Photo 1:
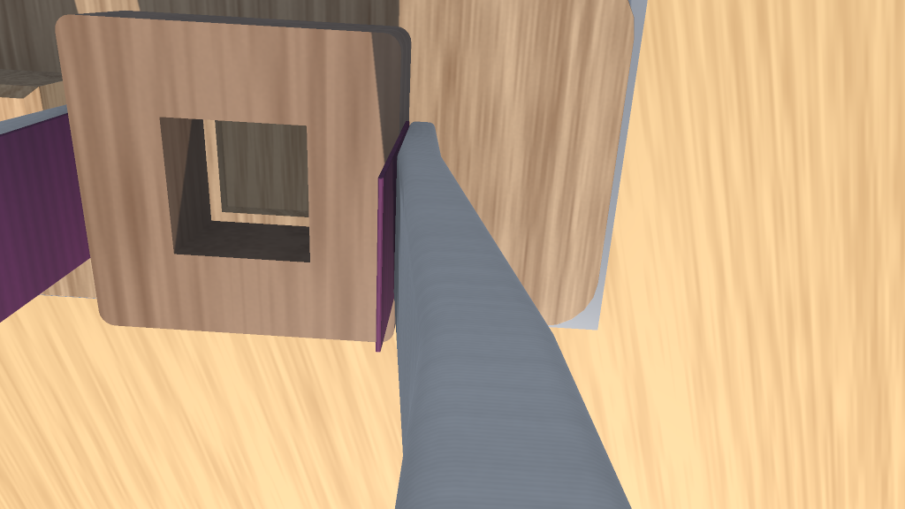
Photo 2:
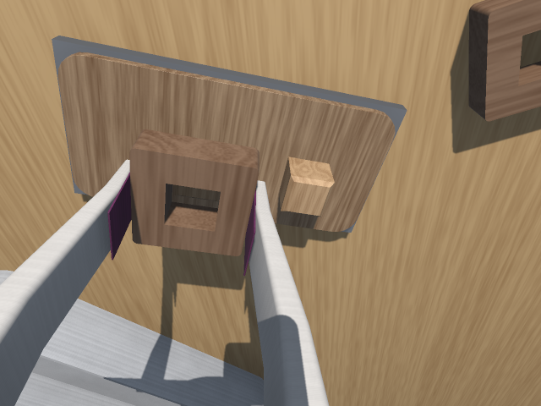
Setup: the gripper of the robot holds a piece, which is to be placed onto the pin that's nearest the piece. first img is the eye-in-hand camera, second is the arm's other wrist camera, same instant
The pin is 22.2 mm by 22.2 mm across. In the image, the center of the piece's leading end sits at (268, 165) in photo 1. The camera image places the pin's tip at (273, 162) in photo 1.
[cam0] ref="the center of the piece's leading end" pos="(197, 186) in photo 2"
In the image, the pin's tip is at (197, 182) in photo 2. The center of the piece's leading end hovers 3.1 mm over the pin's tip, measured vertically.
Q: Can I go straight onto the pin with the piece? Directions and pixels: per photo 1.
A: Yes. It's lined up and straight, so guide it straight on.
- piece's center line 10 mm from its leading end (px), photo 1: (251, 180)
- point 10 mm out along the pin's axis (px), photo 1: (257, 176)
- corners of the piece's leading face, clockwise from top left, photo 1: (111, 9), (412, 27), (403, 300), (145, 284)
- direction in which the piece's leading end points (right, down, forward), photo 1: [0.03, -0.37, 0.93]
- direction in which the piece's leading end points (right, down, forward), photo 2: [-0.03, -0.60, 0.80]
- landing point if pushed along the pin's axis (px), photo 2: (197, 182)
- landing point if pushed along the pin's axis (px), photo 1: (272, 161)
